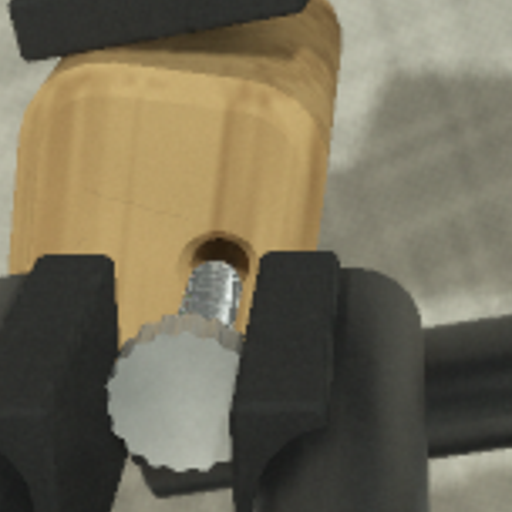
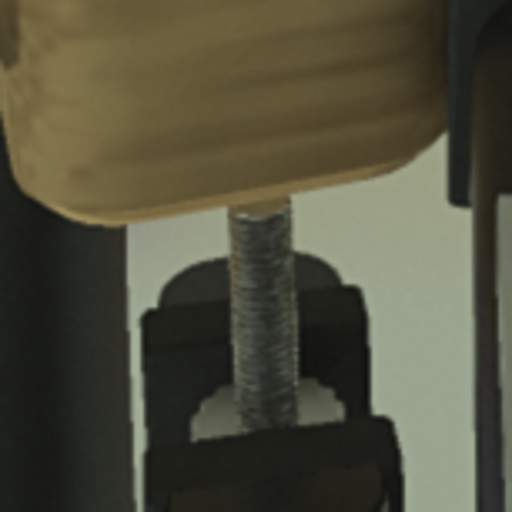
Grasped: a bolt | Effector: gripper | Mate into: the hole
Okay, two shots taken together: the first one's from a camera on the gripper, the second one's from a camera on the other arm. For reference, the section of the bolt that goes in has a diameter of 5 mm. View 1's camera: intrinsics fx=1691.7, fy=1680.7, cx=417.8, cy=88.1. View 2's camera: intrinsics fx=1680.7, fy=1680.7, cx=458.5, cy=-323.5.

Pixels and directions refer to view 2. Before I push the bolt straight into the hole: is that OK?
Yes. It's lined up and straight, so push it straight in.
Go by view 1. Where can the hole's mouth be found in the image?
(219, 270)
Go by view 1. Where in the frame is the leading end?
(215, 285)
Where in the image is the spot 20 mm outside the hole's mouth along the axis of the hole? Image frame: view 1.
(194, 366)
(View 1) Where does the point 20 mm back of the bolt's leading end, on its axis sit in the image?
(187, 385)
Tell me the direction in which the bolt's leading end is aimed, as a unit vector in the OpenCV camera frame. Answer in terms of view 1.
[-0.01, -0.28, 0.96]
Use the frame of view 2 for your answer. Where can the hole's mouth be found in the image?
(257, 157)
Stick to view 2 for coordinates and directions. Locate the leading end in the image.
(259, 198)
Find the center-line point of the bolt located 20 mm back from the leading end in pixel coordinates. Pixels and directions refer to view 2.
(268, 428)
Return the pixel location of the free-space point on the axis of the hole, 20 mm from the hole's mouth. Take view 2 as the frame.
(266, 390)
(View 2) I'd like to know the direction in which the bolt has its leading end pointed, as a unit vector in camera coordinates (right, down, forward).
[-0.01, -0.98, -0.22]
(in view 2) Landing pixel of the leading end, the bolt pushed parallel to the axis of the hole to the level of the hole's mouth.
(257, 156)
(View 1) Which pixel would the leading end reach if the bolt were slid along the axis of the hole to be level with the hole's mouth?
(219, 270)
